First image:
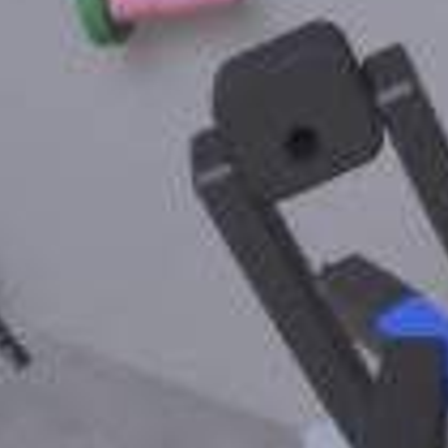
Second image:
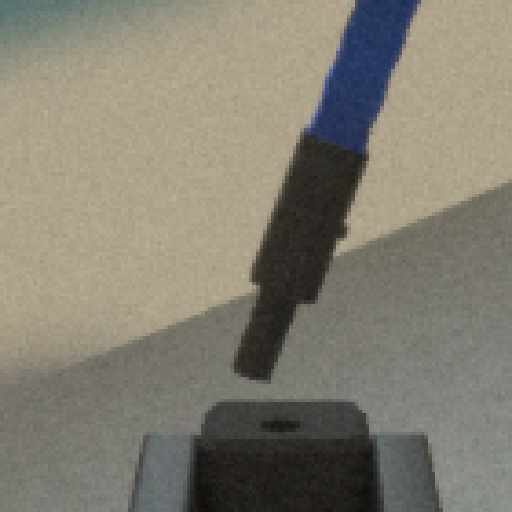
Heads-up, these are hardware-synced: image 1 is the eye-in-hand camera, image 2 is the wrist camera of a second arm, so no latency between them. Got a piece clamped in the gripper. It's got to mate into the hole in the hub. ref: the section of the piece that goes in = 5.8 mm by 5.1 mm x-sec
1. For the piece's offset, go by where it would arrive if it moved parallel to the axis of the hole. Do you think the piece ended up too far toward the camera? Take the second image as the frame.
Yes

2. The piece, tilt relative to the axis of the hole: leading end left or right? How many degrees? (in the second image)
20° left

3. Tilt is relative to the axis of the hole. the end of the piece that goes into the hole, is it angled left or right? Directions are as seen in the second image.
left

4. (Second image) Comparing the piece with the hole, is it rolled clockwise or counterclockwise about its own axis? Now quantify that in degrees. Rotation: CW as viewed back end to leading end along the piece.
Unclear from this view: somewhere between 21° clockwise and 8° counterclockwise. A closer look or another angle would help.
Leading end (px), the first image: [331, 278]
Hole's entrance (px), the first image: [303, 145]
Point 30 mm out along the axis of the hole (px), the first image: [306, 211]
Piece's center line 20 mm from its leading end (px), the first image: [378, 312]
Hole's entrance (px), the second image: [281, 425]
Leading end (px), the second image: [250, 373]
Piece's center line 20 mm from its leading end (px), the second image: [304, 227]
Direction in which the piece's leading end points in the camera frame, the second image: [-0.34, 0.94, 0.08]
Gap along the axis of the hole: 12.6 mm
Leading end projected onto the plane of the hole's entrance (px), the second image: [251, 466]
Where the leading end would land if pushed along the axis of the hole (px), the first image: [328, 247]

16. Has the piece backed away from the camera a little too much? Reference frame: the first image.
Yes

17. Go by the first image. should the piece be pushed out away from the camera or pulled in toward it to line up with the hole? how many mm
pulled in toward the camera, 17.9 mm
